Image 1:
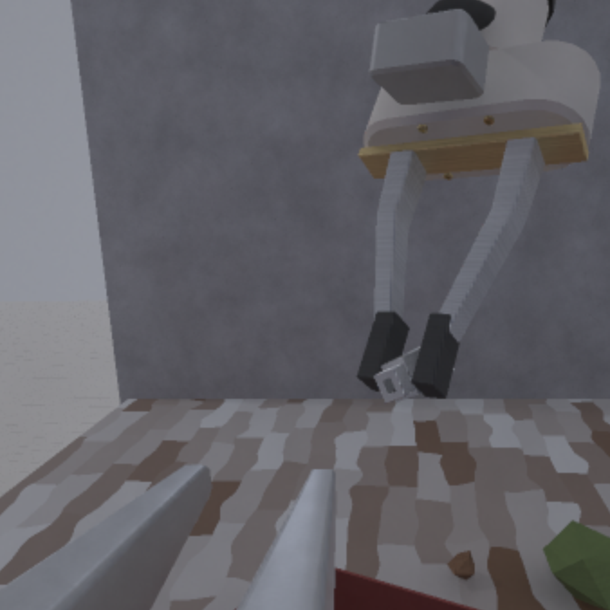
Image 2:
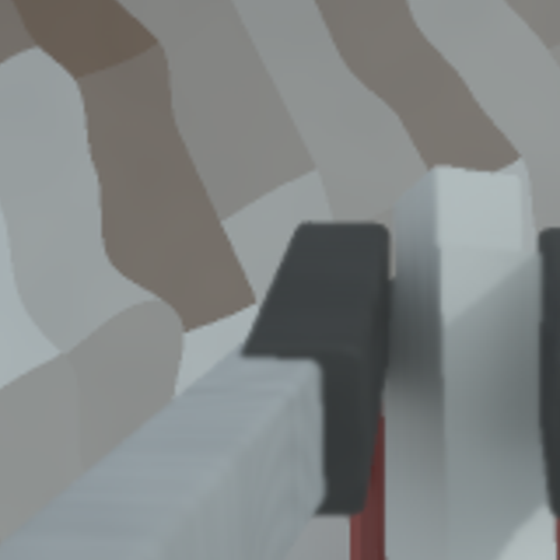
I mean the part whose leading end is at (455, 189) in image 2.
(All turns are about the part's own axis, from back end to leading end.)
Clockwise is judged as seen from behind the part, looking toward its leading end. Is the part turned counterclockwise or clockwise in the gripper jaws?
Clockwise
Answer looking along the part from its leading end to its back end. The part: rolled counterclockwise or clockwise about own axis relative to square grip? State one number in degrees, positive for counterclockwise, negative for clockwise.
23
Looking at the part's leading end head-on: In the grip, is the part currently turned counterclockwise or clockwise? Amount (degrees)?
Counterclockwise, 23 deg
